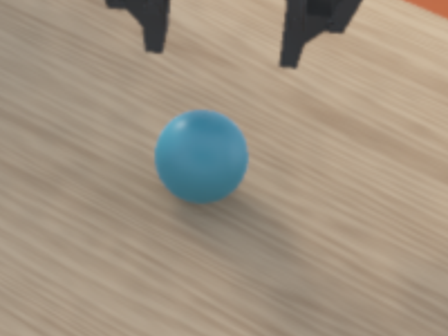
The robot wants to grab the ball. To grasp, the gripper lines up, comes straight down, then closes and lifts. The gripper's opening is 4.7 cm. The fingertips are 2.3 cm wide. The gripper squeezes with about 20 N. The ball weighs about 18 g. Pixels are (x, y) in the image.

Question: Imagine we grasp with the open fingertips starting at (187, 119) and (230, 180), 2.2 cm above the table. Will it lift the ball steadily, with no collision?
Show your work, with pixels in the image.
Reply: Way in: clear.
The fingers overlap it by 1.6 cm from their tips.
Width at the pads: 3.7 cm
Once gripped, the pads press on it about 10° from head-on.
Weight: about 18 g
Center of mass: (201, 156), 0.3 cm horizontally from the middle of where it's gripped
The pads can hold that.
Answer: Yes.
